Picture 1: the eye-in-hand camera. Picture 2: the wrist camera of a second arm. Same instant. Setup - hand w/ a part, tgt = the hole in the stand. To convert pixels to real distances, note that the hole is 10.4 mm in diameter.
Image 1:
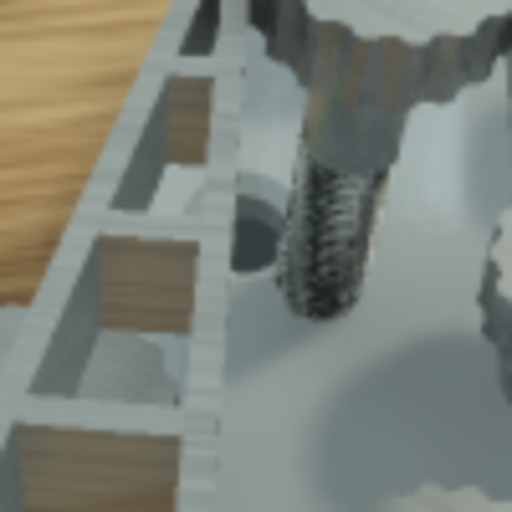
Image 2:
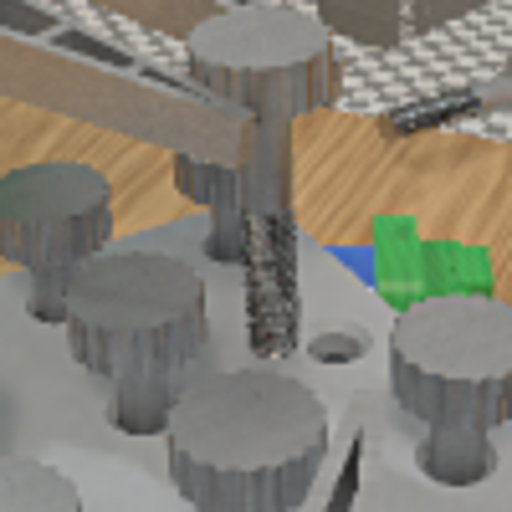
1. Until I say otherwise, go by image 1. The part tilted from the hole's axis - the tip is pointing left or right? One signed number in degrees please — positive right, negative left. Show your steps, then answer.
Tip at [317, 285]
50 mm back along its center line: [376, 20]
If it were straight, that would be at [358, 18]
The difference has a component of 18.3 px right
At about 11.4 px/mm, that's 18.3 / 11.4 = 1.6 mm
Its upper end leans asin(1.6 / 50) = 2° that way, so its tip points left
Answer: -2
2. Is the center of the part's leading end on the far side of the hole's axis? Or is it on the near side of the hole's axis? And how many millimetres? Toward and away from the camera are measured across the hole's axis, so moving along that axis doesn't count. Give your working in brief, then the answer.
Image 1: tip at [317, 285], hole at [243, 225]
Image 2: tip at [274, 344], hole at [334, 340]
Let g be the gap along the axis, d the offset away from image 1's camera, and s the offset to the right in image 1
s ≈ 9.0 mm
In image 1 it looks -6.1 mm out along the axis: 0.5 g + 0.87 d - 0.04 s = -6.1
In image 2 it looks -0.7 mm out along the axis: 0.81 g - 0.35 d - 0.47 s = -0.7
Solving: g = 1.2 mm, d = -7.3 mm
Answer: near side, 7.3 mm
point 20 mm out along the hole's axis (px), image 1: [250, 130]
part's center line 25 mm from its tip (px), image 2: [268, 232]
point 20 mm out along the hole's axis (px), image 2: [335, 251]
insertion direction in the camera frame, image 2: [-0.01, 0.77, 0.64]
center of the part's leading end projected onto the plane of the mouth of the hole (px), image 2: [274, 349]
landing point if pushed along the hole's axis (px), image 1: [317, 290]
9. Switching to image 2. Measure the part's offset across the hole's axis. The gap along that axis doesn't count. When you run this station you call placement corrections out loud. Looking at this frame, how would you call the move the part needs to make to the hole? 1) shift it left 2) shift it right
2
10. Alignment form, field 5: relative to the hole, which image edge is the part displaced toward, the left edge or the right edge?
Left edge
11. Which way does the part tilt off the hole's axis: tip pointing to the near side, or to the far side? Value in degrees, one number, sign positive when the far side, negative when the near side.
2
